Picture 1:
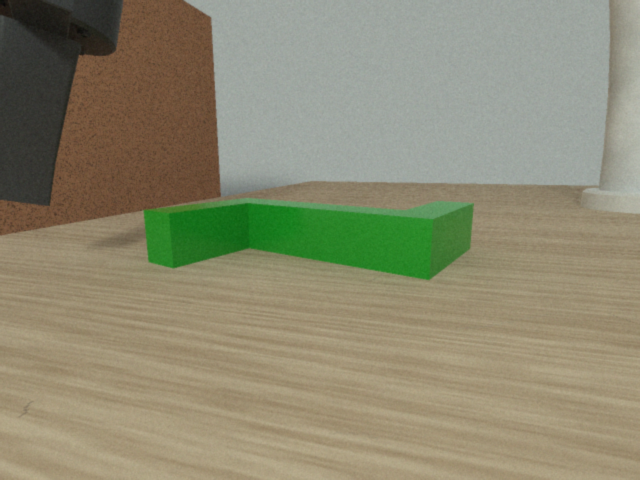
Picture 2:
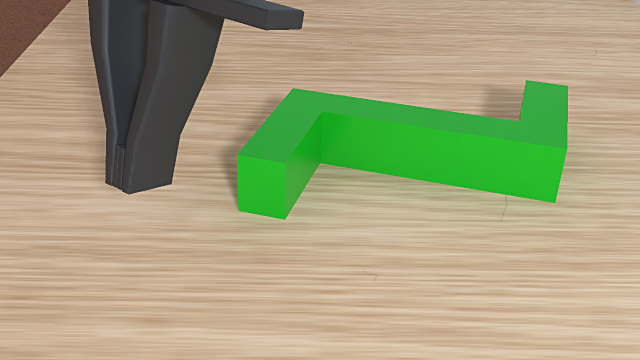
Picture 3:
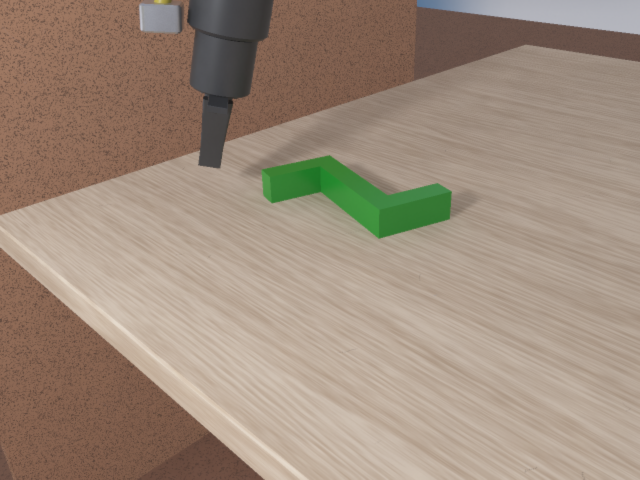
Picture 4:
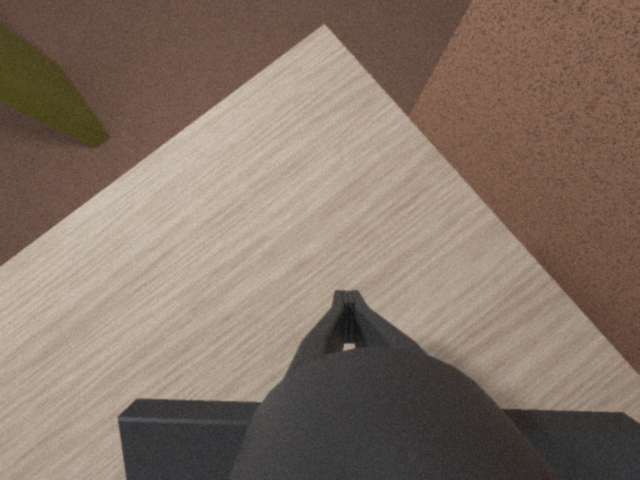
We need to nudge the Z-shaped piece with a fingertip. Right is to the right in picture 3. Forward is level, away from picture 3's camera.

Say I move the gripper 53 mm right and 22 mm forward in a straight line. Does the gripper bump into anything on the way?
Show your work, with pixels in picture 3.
Path of the gripper's tip: [209, 164] to [264, 154]
Height above the table: 36 mm to 36 mm
Nothing is in the way.
Answer: No
